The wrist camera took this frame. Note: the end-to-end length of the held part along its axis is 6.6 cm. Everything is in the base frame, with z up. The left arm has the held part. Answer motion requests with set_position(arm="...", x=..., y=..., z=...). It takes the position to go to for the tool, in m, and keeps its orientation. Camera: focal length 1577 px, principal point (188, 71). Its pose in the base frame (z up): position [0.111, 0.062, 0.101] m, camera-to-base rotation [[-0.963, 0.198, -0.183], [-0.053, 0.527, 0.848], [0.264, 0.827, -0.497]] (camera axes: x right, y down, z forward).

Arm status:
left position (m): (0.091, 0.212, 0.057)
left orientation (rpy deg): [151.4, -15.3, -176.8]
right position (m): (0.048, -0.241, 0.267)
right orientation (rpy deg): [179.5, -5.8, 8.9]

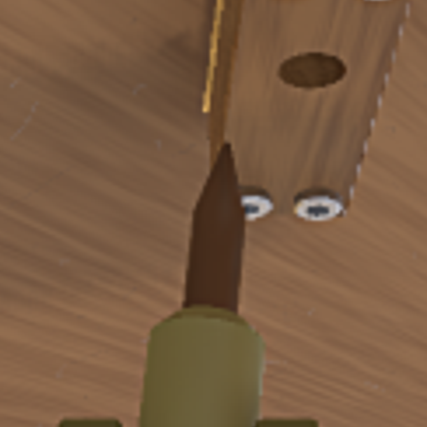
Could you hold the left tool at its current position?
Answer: set_position(arm="left", x=0.091, y=0.212, z=0.057)
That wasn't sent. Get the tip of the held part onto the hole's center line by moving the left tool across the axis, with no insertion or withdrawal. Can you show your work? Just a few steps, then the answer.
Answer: Now at (0.091, 0.212, 0.057)
Move by (-0.009, 0.000, 0.003)
x: 0.091 - 0.009 = 0.082
y: 0.212 + 0.000 = 0.212
z: 0.057 + 0.003 = 0.060
Answer: set_position(arm="left", x=0.082, y=0.212, z=0.060)
